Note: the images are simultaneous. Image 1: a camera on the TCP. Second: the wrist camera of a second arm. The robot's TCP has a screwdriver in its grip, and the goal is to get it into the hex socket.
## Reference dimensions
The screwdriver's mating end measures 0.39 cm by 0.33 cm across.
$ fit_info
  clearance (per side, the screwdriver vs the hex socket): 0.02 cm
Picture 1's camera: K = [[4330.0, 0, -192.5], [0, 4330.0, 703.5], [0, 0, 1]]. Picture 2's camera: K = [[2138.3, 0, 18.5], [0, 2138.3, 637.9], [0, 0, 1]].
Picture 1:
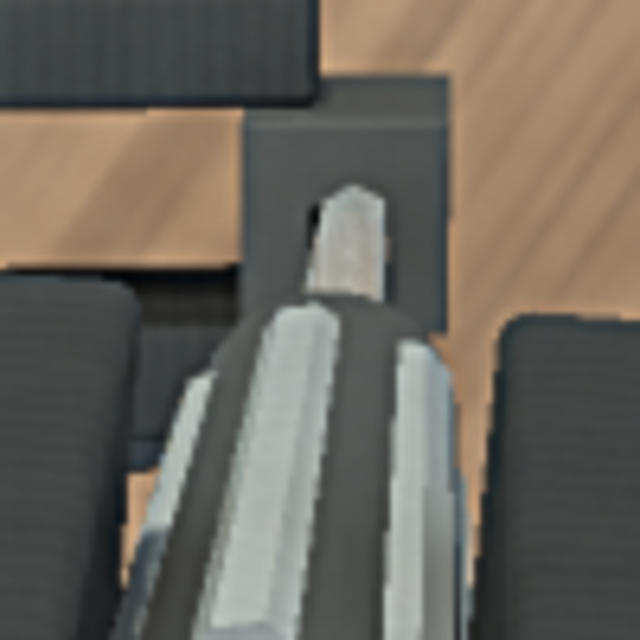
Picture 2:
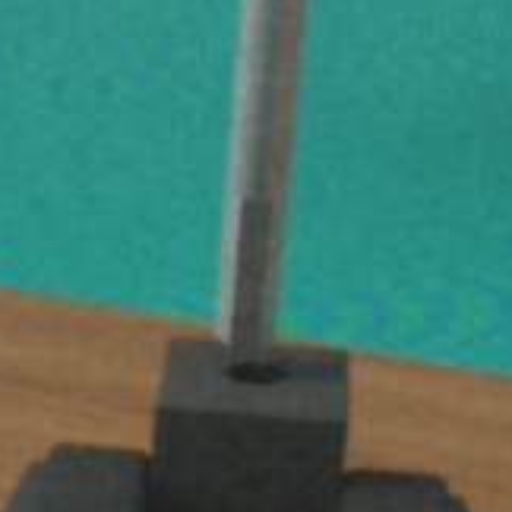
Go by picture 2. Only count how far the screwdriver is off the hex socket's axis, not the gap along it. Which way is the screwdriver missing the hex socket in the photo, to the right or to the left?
It's missing it to the left.
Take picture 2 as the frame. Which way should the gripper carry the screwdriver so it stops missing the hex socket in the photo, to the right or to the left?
It should carry it to the right.
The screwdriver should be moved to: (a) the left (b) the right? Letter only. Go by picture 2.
b
